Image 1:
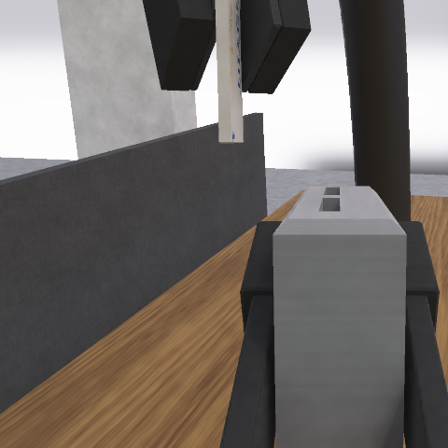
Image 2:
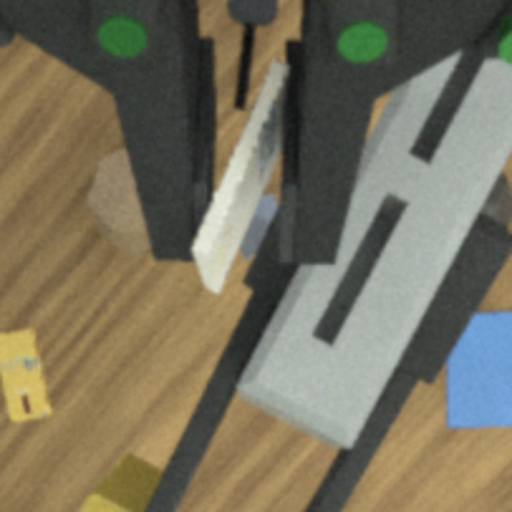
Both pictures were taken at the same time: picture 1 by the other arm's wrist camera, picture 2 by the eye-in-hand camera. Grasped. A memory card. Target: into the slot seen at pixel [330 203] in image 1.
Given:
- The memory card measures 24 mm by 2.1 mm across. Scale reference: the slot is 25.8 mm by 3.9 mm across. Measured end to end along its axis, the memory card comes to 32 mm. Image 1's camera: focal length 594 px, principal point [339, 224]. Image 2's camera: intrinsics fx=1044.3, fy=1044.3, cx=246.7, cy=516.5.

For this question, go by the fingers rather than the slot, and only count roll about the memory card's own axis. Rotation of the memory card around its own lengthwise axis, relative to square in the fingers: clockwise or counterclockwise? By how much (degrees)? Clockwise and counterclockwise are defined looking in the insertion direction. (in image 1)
22 deg clockwise

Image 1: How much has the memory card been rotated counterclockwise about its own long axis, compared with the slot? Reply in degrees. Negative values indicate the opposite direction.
4

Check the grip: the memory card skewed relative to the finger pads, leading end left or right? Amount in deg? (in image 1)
0 deg

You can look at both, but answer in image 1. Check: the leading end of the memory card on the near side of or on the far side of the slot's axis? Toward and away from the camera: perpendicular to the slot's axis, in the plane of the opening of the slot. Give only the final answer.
near side

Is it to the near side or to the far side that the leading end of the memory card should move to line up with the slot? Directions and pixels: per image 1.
far side
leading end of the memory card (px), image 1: [232, 142]
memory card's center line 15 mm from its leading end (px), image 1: [230, 63]
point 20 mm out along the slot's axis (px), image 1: [330, 103]
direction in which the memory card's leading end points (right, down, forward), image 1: [0.00, 0.99, 0.14]
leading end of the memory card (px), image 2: [244, 216]
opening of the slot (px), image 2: [359, 269]
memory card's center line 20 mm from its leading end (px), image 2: [242, 182]
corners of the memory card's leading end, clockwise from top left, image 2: [271, 137], [284, 143], [218, 293], [205, 288]
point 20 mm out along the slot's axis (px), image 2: [373, 246]
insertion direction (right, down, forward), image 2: [0.01, -0.07, 1.00]
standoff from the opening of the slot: 12 mm
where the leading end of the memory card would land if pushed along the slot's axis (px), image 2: [245, 232]
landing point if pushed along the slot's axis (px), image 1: [234, 205]

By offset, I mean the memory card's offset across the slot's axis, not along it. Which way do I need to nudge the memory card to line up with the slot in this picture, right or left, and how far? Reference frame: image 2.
Right, 18 mm

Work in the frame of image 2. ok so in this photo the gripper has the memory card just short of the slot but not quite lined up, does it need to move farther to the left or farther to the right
farther to the right

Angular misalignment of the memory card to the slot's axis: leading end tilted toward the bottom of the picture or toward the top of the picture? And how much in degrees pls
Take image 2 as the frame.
0 deg
